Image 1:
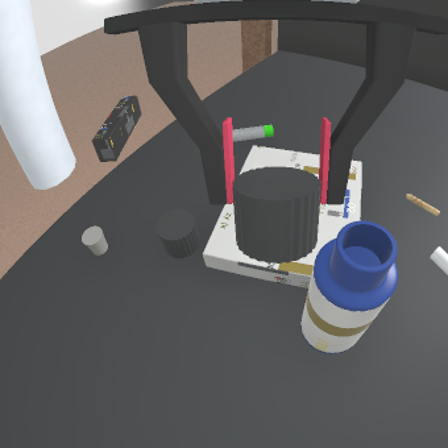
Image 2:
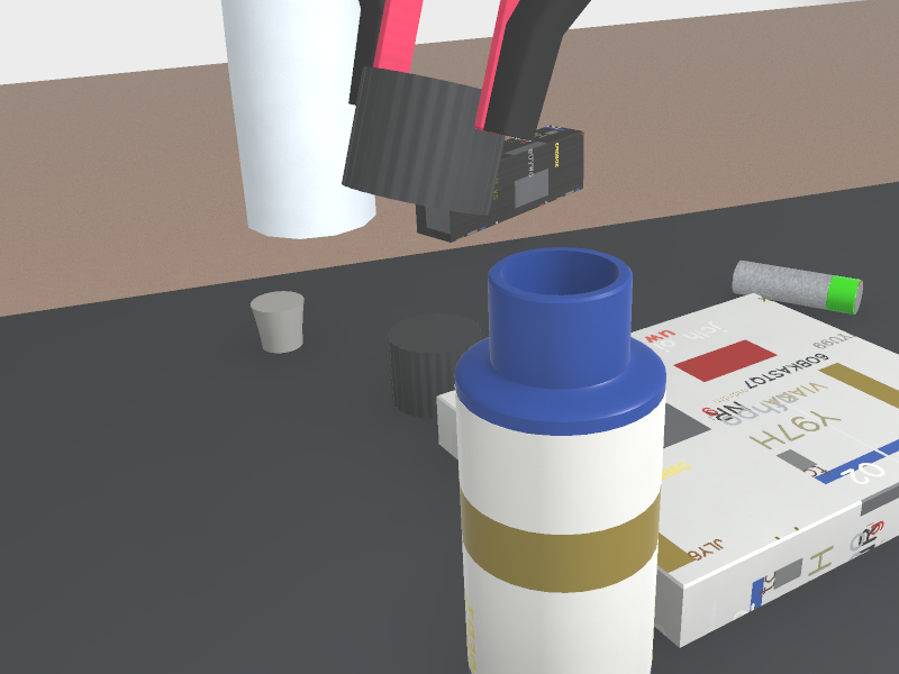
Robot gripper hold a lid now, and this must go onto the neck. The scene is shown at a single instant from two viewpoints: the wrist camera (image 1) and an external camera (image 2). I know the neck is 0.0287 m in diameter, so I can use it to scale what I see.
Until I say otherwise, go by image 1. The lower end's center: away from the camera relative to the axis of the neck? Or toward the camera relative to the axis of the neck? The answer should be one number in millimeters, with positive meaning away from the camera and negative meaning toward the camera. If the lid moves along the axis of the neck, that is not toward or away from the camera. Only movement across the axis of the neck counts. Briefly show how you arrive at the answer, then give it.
Image 1: lower end at [276, 238], neck at [367, 244]
Image 2: lower end at [415, 199], neck at [559, 271]
Let g be the gap along the axis, d the offset away from image 1's camera, and s the offset to the right in image 1
s ≈ -38.4 mm
In image 1 it looks -11.9 mm out along the axis: 0.63 g + 0.76 d + 0.17 s = -11.9
In image 2 it looks 16.1 mm out along the axis: 0.93 g + 0.2 d - 0.31 s = 16.1
Solving: g = 7.3 mm, d = -13.2 mm
Answer: -13.2
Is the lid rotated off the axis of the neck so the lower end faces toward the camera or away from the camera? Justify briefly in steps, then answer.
Lower end at [276, 238]
20 mm back along its center line: [276, 194]
If it were straight, that would be at [277, 205]
The difference has a component of 13.4 px away from the camera
At about 2.02 px/mm, that's 13.4 / 2.02 = 6.6 mm
Its tail end leans asin(6.6 / 20) = 19° that way, so its lower end points toward the camera
Answer: toward
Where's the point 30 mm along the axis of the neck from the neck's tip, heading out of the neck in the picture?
[385, 197]
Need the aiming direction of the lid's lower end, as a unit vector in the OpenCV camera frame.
[0.00, 0.92, 0.39]
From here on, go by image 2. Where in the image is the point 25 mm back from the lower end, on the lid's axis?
[438, 84]
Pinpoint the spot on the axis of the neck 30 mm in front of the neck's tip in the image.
[559, 121]
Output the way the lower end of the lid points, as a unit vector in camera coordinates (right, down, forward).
[-0.20, 0.96, 0.19]
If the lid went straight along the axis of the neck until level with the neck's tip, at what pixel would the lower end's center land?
[417, 229]
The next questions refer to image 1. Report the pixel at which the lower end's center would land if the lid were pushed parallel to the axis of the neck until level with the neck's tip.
[276, 248]
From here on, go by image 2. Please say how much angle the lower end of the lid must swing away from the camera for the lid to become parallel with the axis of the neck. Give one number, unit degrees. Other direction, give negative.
15
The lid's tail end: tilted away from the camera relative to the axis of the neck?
yes
